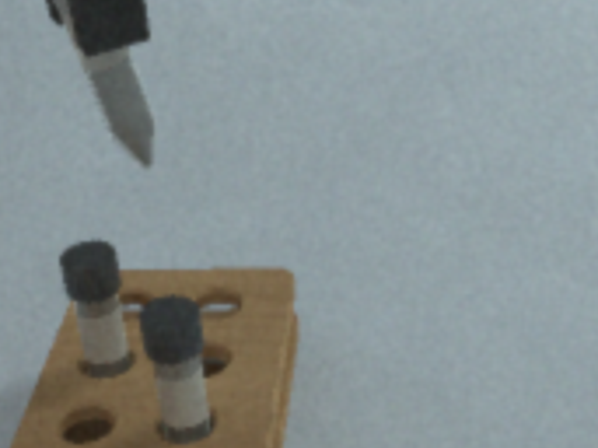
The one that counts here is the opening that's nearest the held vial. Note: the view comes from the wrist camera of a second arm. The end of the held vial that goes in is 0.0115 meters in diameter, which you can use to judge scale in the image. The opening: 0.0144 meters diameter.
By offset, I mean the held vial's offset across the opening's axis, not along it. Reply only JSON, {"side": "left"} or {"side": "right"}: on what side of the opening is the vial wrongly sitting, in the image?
{"side": "left"}

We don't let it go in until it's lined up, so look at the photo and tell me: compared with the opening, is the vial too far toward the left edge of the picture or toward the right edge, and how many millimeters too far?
Toward the left edge, 5.9 mm

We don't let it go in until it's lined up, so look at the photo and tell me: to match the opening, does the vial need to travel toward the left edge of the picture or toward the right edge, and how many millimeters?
Toward the right edge, 5.9 mm

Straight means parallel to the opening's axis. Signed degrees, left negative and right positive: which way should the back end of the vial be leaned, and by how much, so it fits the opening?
+11°
